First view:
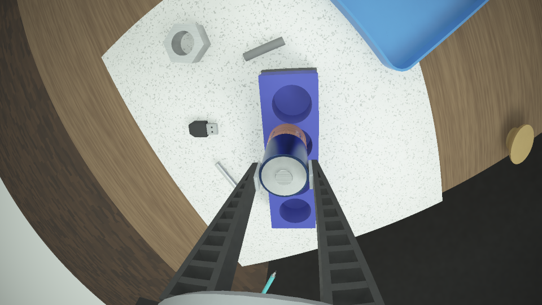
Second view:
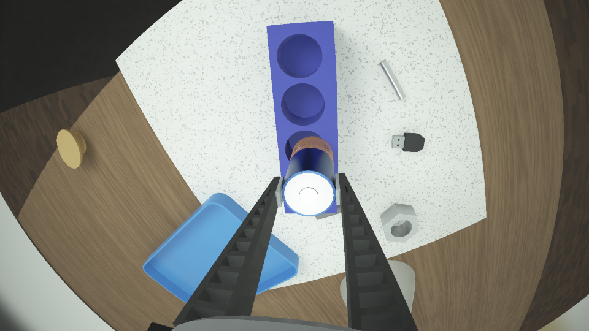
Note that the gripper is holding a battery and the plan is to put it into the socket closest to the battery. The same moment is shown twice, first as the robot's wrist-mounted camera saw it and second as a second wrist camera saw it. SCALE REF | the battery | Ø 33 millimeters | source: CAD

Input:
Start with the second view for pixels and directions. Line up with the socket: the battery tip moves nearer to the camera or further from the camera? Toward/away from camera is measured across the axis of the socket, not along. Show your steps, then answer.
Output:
The second view: leading end at (312, 155), socket at (305, 150)
The first view: leading end at (287, 141), socket at (293, 145)
Let g be the gap along the axis, d the offset away from the second view's camera, and s the offset to the right in the second view
s ≈ 6.1 mm
In the second view it looks 3.3 mm out along the axis: 0.38 g + 0.92 d - 0.04 s = 3.3
In the first view it looks -3.9 mm out along the axis: 0.4 g - 0.91 d - 0.09 s = -3.9
Solving: g = 0.2 mm, d = 3.8 mm
Answer: Nearer
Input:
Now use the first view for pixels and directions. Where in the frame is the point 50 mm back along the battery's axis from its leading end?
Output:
(284, 168)
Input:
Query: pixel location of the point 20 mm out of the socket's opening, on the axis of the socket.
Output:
(293, 155)
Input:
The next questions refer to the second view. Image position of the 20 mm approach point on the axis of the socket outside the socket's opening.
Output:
(303, 160)
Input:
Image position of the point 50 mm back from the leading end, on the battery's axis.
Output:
(309, 185)
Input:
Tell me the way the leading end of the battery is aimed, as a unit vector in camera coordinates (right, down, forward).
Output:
[0.11, -0.43, 0.90]
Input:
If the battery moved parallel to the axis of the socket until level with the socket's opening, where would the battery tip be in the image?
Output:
(312, 155)
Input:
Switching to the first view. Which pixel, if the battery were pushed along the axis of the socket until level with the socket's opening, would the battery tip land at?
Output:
(287, 140)
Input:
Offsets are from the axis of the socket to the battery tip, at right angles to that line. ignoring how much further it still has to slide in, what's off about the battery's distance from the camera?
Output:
it's too close
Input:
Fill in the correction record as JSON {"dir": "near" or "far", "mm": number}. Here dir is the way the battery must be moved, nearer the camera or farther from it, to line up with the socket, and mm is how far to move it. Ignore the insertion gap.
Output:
{"dir": "far", "mm": 4.1}
